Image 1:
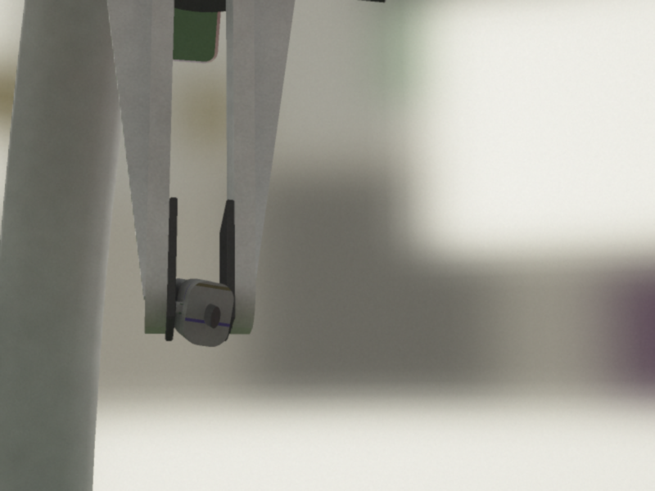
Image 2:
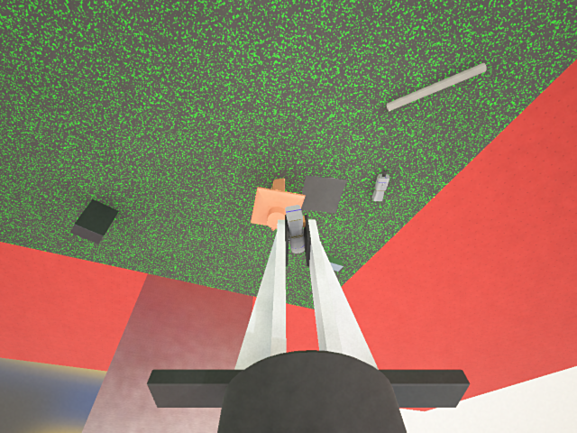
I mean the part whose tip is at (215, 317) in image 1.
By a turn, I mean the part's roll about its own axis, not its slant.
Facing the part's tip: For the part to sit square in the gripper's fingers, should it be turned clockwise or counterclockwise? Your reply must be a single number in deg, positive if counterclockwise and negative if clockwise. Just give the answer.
8.1
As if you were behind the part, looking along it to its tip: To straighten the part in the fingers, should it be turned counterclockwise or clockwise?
clockwise
